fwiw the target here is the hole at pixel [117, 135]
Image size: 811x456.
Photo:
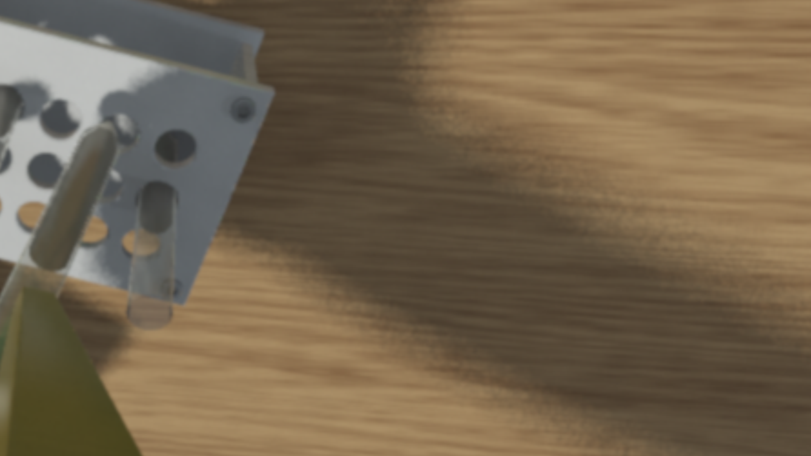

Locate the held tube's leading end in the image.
(108, 125)
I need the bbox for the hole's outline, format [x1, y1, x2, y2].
[96, 115, 138, 154]
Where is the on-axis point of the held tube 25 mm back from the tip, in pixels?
(81, 185)
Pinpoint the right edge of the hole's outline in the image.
(138, 138)
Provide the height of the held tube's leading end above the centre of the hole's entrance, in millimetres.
10.0 mm
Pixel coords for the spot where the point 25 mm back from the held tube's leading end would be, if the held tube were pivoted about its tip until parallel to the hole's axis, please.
(99, 176)
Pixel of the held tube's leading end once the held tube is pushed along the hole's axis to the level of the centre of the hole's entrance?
(111, 108)
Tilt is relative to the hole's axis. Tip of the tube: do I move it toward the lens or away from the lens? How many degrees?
Away from the lens, 7°
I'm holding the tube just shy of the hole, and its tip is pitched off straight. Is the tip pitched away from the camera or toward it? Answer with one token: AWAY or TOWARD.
TOWARD
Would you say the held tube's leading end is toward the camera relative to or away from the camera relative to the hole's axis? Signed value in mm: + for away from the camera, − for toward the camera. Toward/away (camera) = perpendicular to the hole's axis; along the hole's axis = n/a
-6.9
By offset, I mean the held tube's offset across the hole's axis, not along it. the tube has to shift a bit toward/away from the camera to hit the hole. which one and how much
away, 6.9 mm
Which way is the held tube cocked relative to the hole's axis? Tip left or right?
Right
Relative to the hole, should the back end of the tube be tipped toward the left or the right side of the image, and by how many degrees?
Toward the right side, 8 degrees
